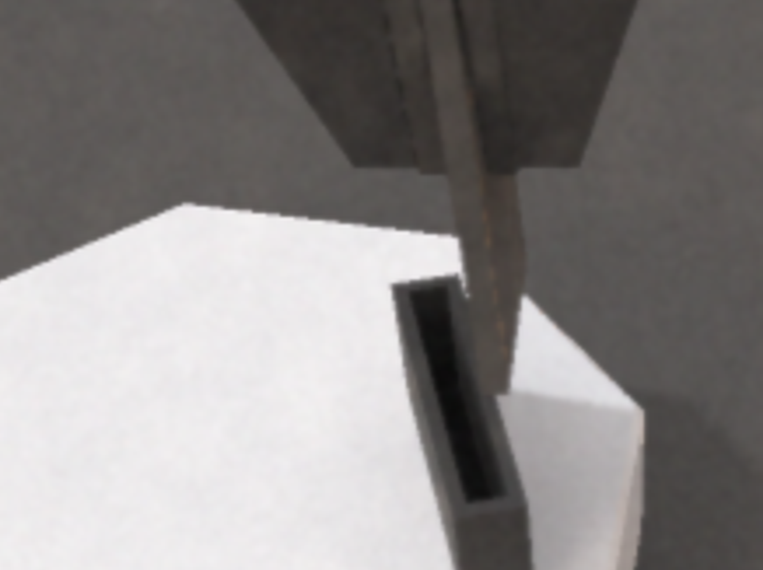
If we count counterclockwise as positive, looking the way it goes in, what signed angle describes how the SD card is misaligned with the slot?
-15°
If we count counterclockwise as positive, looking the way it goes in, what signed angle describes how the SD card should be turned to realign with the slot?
15°
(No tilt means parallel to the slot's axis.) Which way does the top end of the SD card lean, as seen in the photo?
Left
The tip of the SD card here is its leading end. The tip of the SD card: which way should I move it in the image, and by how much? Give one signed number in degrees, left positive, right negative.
3°
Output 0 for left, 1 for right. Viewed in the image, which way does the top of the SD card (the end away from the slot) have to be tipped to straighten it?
1
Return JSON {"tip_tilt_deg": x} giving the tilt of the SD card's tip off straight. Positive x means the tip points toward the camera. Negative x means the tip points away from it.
{"tip_tilt_deg": 18}
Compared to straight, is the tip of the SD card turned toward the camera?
Yes
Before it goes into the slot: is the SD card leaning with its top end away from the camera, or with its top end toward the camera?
away
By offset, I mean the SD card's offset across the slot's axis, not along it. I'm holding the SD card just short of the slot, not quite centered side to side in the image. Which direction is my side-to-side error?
Rightward.
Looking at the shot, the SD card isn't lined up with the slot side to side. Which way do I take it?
Left
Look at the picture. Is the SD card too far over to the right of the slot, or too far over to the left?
right
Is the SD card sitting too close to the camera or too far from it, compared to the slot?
Too far
